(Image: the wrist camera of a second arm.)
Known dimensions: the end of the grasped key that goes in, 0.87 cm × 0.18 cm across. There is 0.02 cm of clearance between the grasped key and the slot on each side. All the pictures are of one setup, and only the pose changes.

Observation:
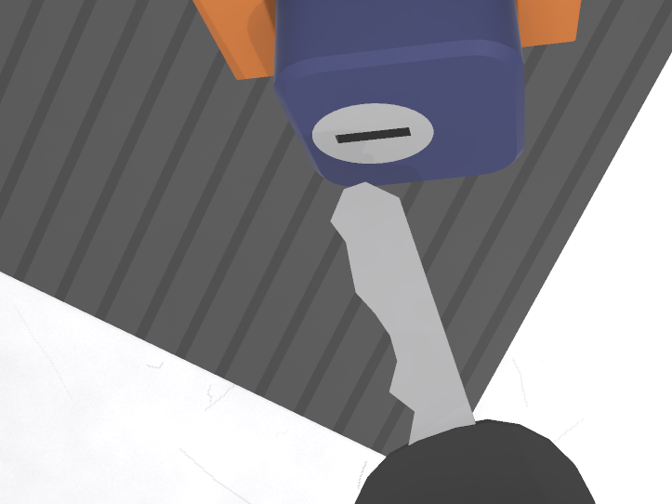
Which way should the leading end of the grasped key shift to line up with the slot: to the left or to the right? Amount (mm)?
right, 2.3 mm
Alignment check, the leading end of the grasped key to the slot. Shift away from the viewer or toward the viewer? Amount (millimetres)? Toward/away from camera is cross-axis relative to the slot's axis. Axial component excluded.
away, 1.3 mm
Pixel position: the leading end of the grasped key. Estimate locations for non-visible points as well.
(355, 186)
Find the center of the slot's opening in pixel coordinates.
(373, 135)
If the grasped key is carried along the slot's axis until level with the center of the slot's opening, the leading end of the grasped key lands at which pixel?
(354, 130)

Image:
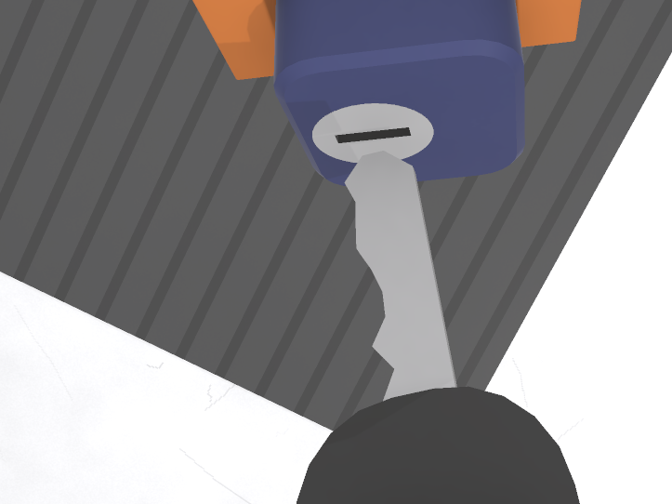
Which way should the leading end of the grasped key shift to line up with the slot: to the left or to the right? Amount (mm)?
left, 0.1 mm
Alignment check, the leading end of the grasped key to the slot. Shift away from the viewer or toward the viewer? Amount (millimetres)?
0.0 mm
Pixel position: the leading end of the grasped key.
(374, 156)
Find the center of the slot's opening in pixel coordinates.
(373, 135)
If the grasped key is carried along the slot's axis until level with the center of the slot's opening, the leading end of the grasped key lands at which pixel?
(373, 135)

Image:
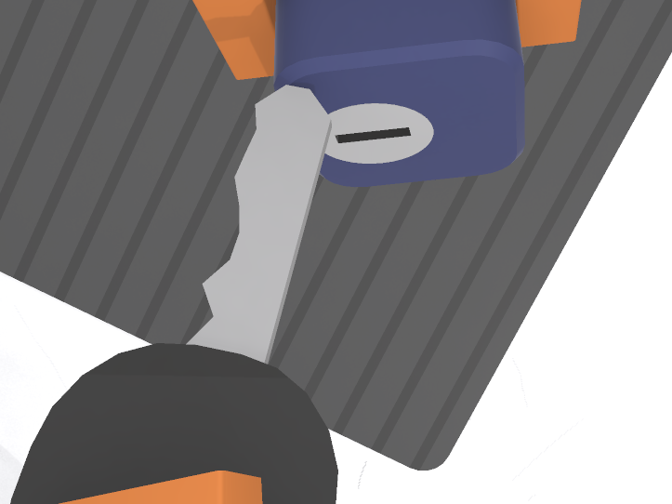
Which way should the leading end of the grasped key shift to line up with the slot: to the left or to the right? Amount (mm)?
right, 8.4 mm
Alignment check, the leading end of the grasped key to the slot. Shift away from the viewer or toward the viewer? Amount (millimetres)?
away, 10.8 mm
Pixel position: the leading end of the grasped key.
(298, 91)
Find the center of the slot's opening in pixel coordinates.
(373, 135)
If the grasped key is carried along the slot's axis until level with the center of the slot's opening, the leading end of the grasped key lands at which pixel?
(298, 87)

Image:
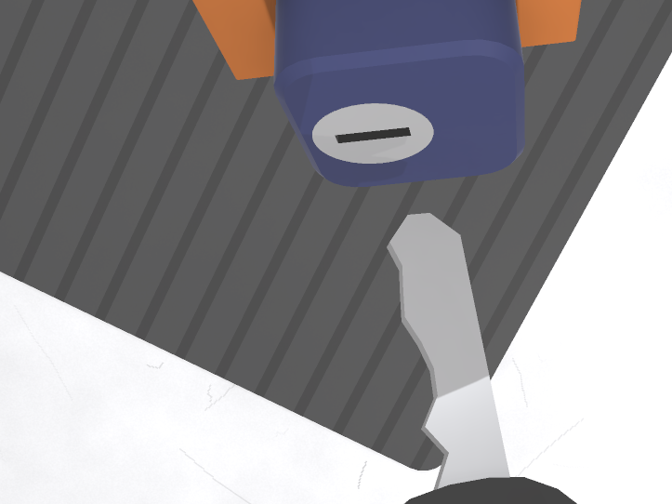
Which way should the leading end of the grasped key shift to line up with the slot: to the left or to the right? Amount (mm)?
left, 4.7 mm
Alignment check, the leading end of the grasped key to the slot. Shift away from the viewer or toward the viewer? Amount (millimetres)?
away, 0.6 mm
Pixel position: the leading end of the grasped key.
(417, 216)
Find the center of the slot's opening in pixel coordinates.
(373, 135)
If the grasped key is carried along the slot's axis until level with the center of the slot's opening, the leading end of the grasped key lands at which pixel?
(411, 130)

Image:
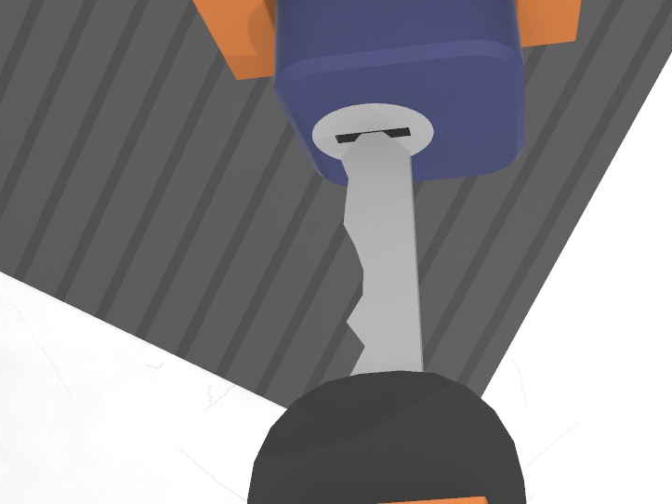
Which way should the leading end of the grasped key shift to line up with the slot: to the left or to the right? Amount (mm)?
0.0 mm
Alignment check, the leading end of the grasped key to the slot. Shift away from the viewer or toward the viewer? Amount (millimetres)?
0.0 mm
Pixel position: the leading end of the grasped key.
(373, 136)
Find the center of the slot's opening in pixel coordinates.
(373, 135)
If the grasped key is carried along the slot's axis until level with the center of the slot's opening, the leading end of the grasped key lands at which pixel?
(373, 135)

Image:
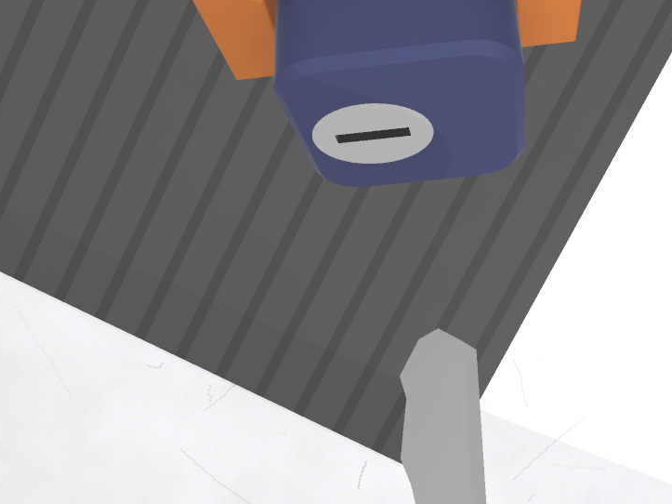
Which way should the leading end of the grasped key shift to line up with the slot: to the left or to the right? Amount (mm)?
left, 5.6 mm
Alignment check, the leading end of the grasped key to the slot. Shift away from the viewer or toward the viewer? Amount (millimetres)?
away, 8.0 mm
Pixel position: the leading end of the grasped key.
(434, 337)
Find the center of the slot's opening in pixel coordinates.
(373, 135)
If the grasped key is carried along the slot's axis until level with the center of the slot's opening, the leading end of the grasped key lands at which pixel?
(419, 98)
